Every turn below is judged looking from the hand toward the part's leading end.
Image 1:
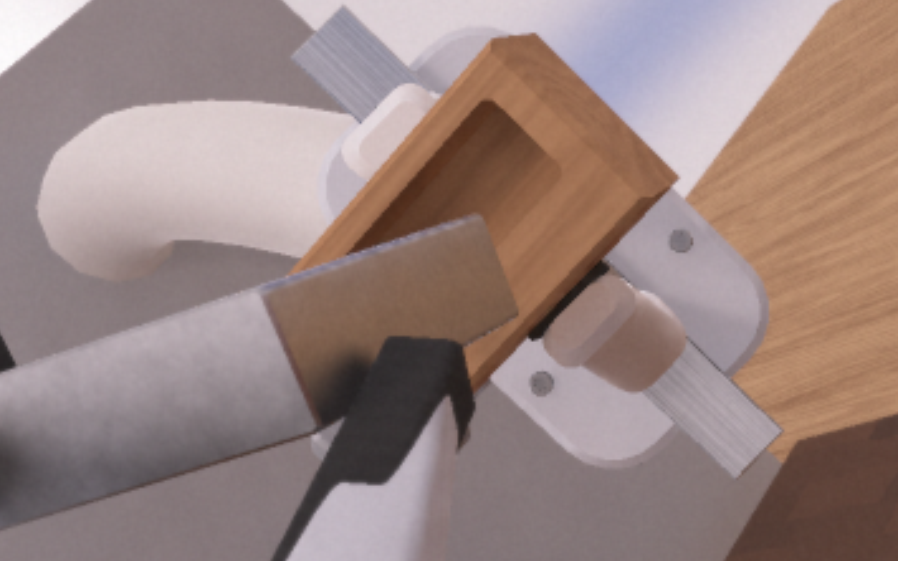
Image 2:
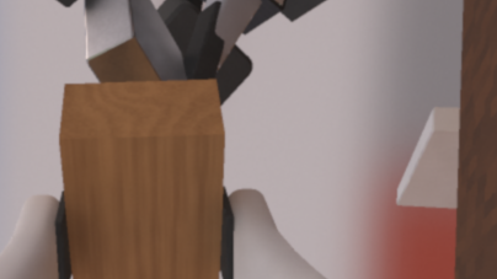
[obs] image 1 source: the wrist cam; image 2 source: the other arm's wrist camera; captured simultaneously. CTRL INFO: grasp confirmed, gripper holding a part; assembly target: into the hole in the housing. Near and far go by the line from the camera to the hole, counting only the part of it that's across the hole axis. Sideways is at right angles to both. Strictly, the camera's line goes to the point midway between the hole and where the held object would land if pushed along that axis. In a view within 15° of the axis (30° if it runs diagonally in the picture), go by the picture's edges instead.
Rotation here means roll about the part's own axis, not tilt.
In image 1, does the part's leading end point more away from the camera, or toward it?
Away

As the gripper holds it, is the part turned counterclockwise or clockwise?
Counterclockwise

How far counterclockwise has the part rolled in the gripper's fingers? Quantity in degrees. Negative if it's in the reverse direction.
+21
